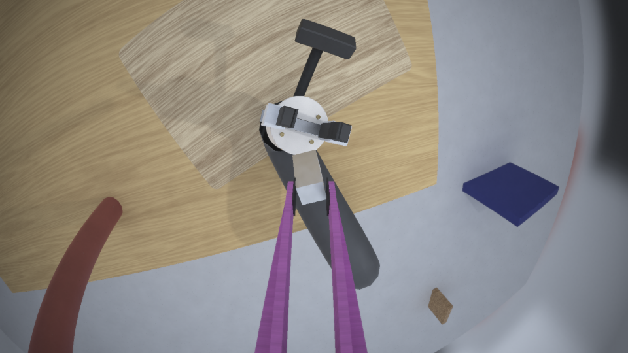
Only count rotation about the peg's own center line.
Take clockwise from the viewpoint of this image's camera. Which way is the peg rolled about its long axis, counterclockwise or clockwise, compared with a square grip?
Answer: counterclockwise
